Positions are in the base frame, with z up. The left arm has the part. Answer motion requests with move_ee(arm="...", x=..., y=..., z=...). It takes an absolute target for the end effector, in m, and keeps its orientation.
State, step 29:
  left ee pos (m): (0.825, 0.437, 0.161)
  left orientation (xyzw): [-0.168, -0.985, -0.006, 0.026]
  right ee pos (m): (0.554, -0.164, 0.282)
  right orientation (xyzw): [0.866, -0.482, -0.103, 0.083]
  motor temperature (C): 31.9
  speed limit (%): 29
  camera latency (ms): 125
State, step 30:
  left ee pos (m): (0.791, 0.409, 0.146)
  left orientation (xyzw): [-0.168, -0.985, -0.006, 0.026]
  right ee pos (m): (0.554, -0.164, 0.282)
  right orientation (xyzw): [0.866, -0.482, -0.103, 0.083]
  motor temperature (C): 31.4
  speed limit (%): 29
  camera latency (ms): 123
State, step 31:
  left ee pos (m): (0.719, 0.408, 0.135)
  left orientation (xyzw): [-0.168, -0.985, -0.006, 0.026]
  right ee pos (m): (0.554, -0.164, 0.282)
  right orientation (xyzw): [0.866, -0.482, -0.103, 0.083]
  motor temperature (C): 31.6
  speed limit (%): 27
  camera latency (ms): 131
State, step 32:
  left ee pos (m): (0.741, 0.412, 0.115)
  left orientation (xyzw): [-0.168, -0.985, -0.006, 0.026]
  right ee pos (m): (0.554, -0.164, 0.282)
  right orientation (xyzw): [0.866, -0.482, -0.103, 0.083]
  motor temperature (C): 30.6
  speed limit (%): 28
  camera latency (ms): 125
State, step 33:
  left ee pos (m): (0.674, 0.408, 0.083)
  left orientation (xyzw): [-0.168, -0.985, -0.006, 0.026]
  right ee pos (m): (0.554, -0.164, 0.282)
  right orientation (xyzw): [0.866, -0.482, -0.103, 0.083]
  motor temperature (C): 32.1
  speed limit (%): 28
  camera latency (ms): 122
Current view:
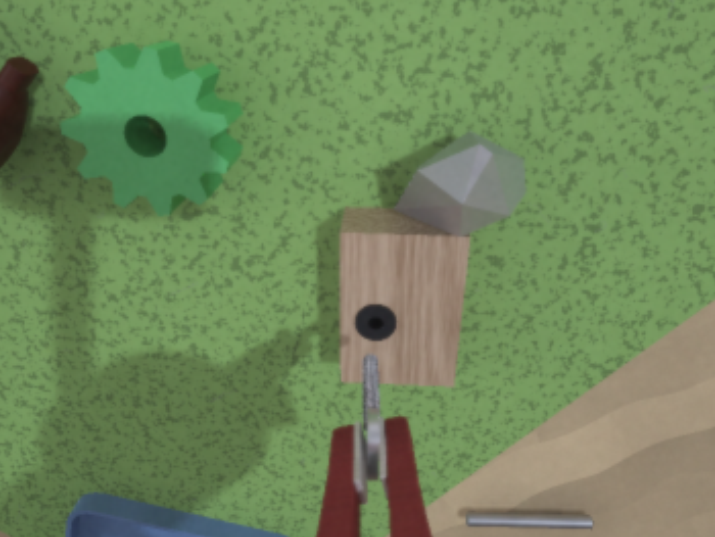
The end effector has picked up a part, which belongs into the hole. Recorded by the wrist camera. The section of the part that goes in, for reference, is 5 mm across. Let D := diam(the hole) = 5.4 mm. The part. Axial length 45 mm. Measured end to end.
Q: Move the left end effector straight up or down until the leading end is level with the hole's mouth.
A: move_ee(arm="left", x=0.674, y=0.408, z=0.061)
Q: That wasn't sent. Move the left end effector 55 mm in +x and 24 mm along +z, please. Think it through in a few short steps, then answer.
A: Now at (0.674, 0.408, 0.083)
Move by (0.055, 0.000, 0.024)
x: 0.674 + 0.055 = 0.729
y: 0.408 + 0.000 = 0.408
z: 0.083 + 0.024 = 0.107
=> move_ee(arm="left", x=0.729, y=0.408, z=0.107)
